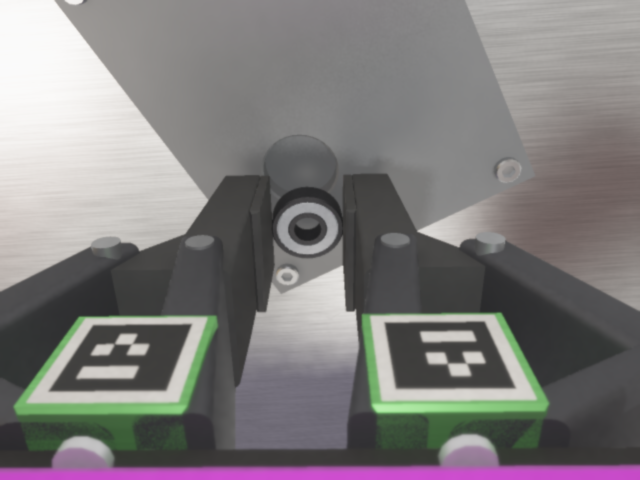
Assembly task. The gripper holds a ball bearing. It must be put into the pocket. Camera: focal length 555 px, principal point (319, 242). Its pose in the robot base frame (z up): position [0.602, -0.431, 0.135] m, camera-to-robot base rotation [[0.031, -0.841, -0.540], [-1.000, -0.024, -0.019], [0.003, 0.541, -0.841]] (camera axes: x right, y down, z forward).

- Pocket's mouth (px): (300, 171)
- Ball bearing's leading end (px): (307, 217)
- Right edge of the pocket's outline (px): (336, 173)
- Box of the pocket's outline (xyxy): [263, 136, 336, 203]
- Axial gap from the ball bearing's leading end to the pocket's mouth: 5 mm
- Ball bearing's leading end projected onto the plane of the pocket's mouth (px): (307, 207)
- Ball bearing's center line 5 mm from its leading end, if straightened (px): (306, 228)
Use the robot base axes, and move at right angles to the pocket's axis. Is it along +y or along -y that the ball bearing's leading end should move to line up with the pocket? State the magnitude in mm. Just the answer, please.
2 mm +y
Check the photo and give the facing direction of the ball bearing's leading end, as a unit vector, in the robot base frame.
[0.00, 0.04, -1.00]
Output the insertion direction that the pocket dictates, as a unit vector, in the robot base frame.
[0.00, 0.00, -1.00]
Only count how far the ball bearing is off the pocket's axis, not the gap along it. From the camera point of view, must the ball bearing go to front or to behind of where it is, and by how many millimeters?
To front, 10 mm
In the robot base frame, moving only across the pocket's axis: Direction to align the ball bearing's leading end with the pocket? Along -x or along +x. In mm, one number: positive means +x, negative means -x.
10
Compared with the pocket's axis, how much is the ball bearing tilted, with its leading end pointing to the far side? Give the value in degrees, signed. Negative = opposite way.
0
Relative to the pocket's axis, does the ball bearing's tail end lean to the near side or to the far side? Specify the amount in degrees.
0 degrees
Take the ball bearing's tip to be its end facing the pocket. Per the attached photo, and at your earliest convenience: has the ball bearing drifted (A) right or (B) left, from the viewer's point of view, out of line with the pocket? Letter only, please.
A
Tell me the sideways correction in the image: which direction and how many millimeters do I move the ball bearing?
Left, 2 mm
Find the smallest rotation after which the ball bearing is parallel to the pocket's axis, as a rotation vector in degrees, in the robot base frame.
[-2, 0, 0]
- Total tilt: 2 degrees
